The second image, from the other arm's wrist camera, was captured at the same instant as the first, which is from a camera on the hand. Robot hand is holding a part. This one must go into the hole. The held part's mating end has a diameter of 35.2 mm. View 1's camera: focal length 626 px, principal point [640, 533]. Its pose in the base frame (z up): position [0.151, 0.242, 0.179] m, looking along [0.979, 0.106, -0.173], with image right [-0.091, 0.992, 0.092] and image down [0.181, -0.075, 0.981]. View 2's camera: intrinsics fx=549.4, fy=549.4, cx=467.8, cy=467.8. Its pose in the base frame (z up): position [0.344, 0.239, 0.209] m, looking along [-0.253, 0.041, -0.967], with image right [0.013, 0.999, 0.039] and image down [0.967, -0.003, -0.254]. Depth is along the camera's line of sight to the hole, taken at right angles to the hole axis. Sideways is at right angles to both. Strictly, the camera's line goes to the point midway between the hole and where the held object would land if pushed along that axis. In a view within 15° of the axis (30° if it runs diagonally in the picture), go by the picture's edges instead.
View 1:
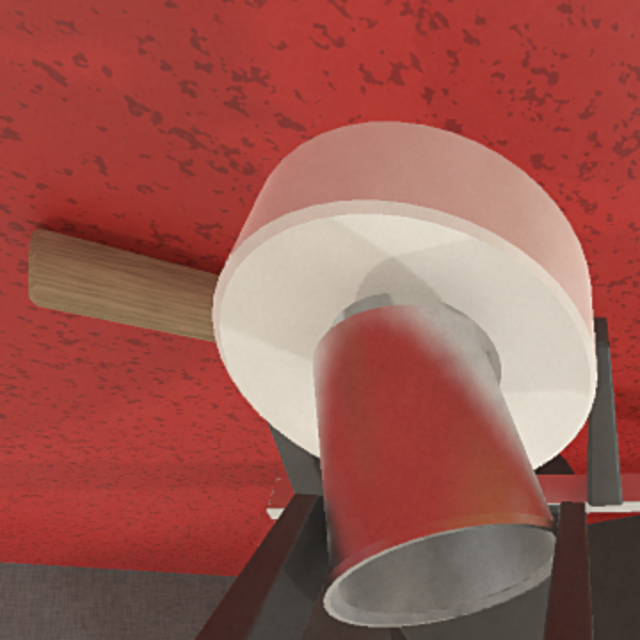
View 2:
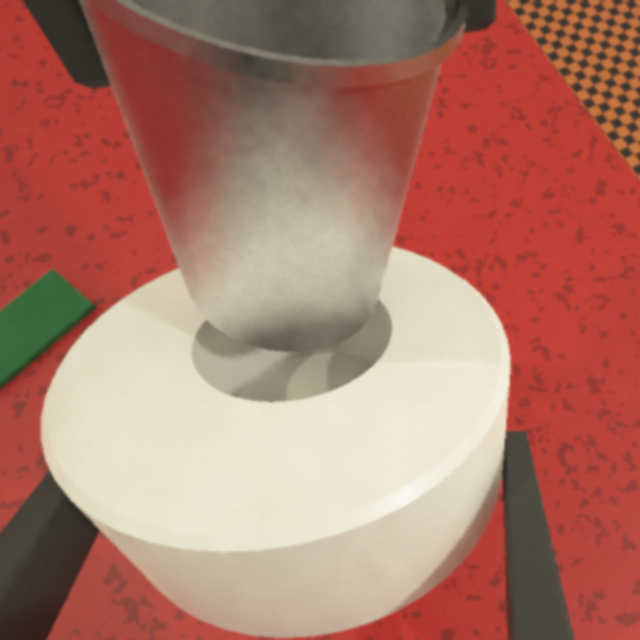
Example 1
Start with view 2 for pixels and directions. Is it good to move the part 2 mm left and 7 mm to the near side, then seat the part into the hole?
No. Swing the part's tail end 10 deg left and 16 deg to the far side, pivoting on its leading end. Then make that move, and guide it straight in.
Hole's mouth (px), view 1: [417, 365]
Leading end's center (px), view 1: [402, 365]
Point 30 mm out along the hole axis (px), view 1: [401, 463]
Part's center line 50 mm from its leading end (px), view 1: [454, 574]
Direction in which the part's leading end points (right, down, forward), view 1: [-0.33, -0.88, 0.34]
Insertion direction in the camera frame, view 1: [-0.09, -0.82, 0.56]
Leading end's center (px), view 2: [286, 277]
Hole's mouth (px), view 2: [294, 333]
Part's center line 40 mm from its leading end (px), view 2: [277, 49]
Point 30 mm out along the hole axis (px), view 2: [245, 172]
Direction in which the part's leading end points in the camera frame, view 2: [-0.26, 0.44, 0.86]
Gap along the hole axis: 8 mm
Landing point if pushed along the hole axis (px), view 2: [296, 312]
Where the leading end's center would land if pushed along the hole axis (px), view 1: [407, 341]
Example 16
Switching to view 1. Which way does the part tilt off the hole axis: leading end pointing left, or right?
Left
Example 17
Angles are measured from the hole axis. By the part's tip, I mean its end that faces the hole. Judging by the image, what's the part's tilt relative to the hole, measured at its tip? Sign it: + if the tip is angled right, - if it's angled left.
-18°
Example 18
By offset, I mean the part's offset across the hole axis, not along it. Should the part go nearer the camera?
No
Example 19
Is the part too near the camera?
Yes
